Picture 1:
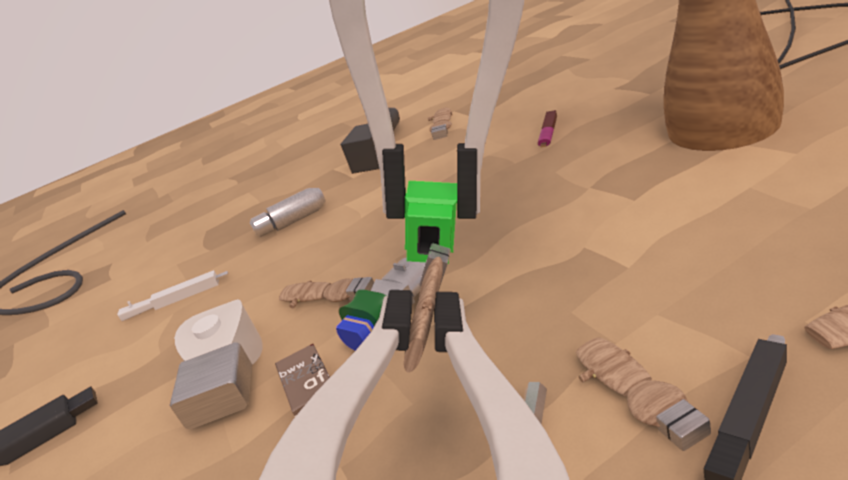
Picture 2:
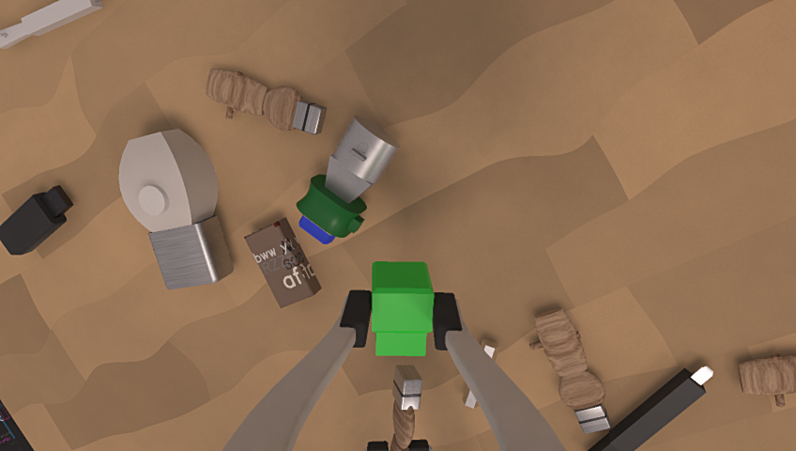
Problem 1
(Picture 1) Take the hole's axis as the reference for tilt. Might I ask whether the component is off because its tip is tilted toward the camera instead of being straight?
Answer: No
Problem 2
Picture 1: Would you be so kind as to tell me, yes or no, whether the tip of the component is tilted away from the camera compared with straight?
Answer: Yes
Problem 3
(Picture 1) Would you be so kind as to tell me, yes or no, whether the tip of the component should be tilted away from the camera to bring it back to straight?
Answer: No
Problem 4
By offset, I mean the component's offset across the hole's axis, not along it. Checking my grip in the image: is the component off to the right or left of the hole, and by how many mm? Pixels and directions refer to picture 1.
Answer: Right, 3.6 mm
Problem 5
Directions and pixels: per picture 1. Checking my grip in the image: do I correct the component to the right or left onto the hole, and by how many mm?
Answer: Left, 3.6 mm
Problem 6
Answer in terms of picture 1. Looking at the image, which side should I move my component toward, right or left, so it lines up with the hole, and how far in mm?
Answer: Left, 3.6 mm
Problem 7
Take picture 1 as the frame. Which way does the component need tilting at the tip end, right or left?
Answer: Left
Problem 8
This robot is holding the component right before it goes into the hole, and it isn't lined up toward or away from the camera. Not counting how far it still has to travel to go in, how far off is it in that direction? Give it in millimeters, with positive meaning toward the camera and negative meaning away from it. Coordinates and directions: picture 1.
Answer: +0.8 mm
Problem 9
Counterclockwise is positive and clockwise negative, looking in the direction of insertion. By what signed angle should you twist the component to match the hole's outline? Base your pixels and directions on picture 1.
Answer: +13°
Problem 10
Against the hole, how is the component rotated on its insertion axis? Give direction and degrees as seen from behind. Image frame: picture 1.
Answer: Clockwise 13°
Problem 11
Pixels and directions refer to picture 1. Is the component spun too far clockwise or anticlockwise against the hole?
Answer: clockwise
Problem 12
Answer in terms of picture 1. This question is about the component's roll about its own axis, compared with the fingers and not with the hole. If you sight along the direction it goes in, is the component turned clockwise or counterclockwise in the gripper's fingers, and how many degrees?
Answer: Clockwise, 13 degrees
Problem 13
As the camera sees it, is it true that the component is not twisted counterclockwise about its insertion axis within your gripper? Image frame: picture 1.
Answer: Yes
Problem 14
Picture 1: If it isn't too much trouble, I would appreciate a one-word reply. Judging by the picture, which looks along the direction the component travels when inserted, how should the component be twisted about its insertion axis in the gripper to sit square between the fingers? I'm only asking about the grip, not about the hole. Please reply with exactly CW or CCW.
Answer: CCW
